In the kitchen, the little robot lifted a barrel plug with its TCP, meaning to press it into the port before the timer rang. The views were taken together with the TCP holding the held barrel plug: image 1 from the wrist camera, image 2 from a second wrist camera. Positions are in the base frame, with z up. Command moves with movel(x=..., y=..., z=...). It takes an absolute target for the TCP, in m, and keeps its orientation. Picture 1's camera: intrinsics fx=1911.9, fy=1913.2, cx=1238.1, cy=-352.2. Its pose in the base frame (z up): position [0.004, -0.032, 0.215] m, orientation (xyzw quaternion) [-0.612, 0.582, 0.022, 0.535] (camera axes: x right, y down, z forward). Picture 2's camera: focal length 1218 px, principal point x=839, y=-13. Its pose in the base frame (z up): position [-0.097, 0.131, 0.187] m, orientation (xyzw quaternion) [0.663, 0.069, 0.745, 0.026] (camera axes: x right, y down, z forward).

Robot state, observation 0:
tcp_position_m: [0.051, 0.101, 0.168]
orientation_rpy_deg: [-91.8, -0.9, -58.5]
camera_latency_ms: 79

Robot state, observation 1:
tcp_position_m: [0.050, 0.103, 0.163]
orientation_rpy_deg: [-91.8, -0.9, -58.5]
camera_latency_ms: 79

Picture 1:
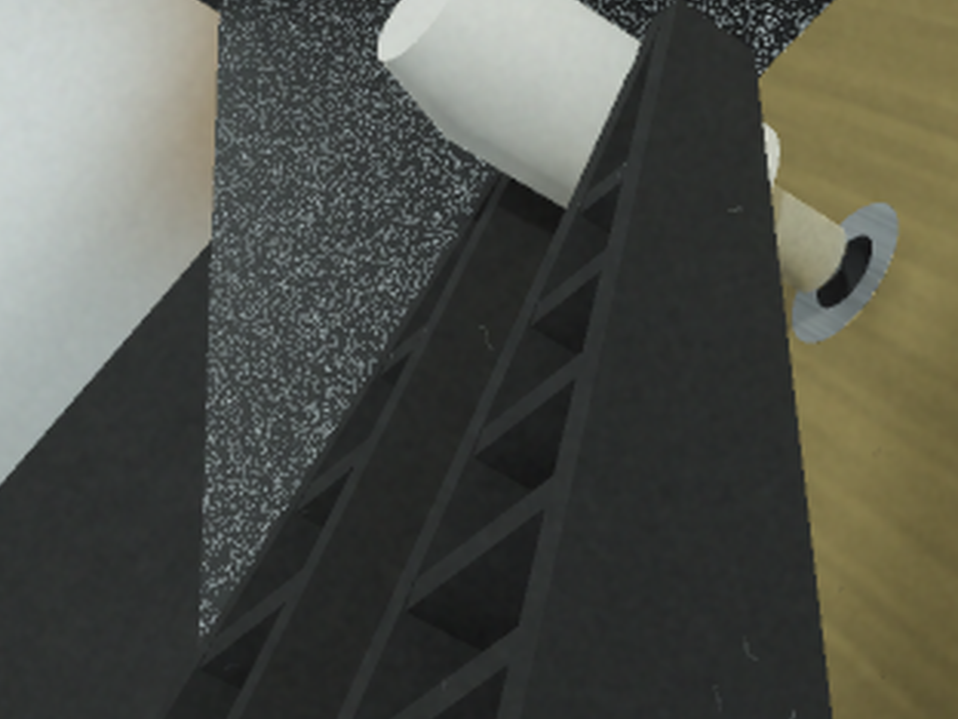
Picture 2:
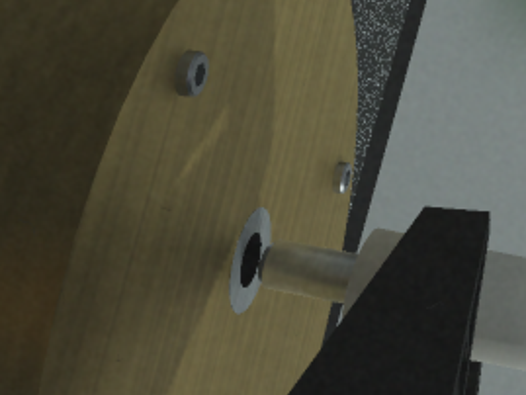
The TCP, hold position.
movel(x=0.050, y=0.103, z=0.163)

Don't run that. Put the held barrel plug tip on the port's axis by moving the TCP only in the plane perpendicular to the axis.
movel(x=0.050, y=0.103, z=0.163)
